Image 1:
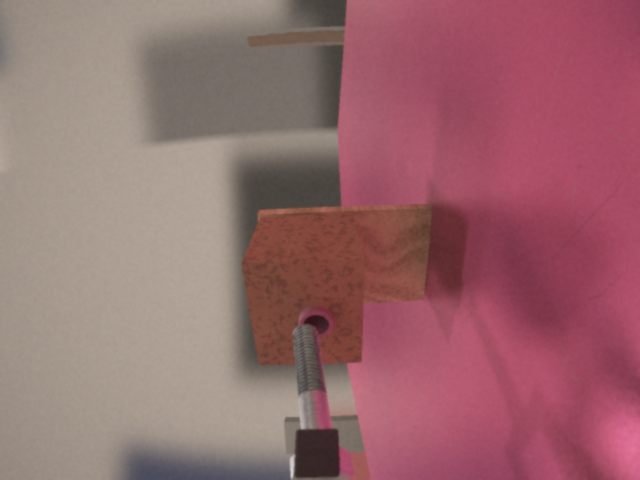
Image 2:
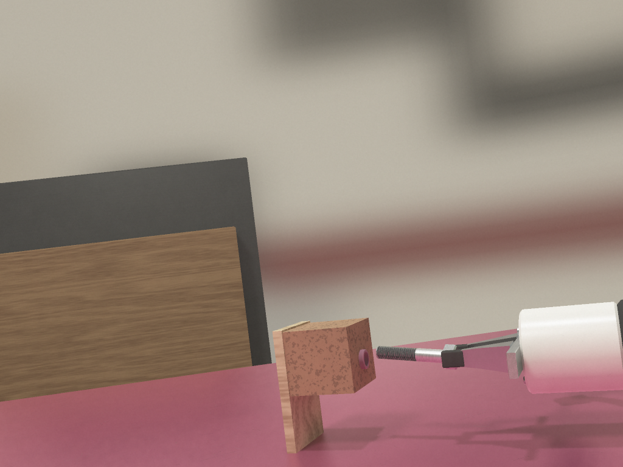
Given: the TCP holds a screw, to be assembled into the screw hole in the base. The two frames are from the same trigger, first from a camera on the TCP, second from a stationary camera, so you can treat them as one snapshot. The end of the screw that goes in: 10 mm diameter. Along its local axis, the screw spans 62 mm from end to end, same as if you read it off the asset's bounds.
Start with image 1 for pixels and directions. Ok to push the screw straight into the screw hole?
No. Tilt the screw's tail end 6° left and 7° closer to the camera, pivoting on its leading end. Move the screw 4.3 mm right and 3.2 mm farther from the camera. Then push it straight in.
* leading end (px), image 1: (305, 332)
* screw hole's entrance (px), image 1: (316, 325)
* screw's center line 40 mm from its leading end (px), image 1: (315, 419)
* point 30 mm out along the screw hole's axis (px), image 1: (315, 376)
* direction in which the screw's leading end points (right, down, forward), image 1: [-0.11, -0.51, 0.86]
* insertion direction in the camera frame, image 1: [0.00, -0.40, 0.92]
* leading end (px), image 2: (378, 352)
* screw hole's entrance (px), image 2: (366, 359)
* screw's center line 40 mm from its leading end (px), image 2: (428, 355)
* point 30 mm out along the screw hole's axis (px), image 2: (404, 356)
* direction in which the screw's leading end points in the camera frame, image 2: [-0.87, 0.02, 0.48]
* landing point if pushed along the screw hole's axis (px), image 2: (367, 352)
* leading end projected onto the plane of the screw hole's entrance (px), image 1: (306, 318)
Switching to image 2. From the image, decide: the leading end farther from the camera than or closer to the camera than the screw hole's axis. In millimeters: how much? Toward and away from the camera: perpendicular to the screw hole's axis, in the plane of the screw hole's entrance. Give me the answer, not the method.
farther, 2.9 mm
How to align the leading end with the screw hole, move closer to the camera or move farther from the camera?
closer
